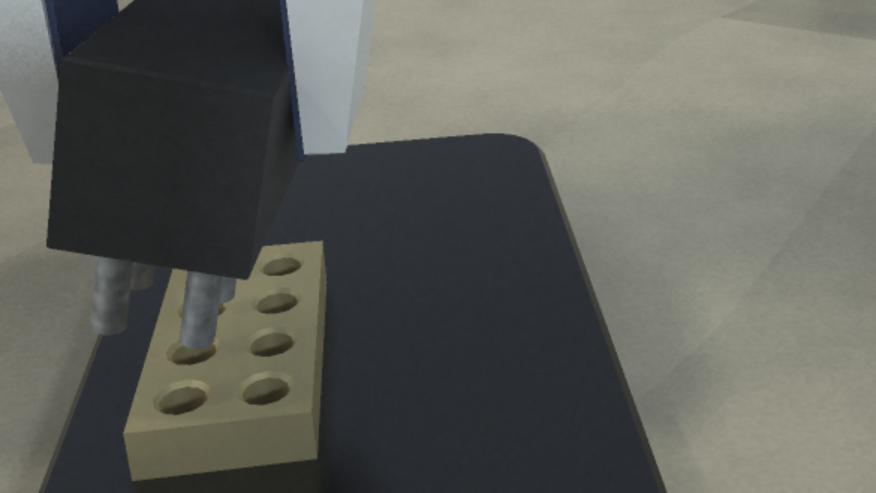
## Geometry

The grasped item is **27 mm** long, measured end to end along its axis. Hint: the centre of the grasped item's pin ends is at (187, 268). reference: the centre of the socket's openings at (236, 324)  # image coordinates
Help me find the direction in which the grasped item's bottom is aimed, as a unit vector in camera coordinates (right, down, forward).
[-0.20, 0.93, 0.30]

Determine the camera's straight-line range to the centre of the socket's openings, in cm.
12.9 cm

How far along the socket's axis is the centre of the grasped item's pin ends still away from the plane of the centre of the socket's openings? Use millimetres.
9.8 mm

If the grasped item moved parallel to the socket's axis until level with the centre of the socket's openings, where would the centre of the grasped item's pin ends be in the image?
(200, 350)

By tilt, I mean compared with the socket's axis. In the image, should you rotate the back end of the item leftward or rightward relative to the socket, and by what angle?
Leftward, 13°

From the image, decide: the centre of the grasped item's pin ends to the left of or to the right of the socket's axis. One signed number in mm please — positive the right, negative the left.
-4.0

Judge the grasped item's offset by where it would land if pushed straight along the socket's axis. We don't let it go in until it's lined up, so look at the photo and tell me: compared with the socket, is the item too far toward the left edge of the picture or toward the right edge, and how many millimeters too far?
Toward the left edge, 4.0 mm

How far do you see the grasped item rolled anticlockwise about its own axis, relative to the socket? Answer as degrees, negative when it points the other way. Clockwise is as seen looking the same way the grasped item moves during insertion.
-7

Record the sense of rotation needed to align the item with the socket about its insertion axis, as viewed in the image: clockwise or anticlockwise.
anticlockwise

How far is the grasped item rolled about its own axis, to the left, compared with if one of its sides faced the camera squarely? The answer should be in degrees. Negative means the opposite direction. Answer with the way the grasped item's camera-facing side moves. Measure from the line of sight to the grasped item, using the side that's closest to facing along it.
11

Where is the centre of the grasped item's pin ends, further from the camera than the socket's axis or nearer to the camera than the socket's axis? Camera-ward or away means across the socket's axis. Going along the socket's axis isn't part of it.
nearer

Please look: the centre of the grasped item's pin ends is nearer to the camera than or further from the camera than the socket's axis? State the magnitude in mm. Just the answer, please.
3.6 mm nearer
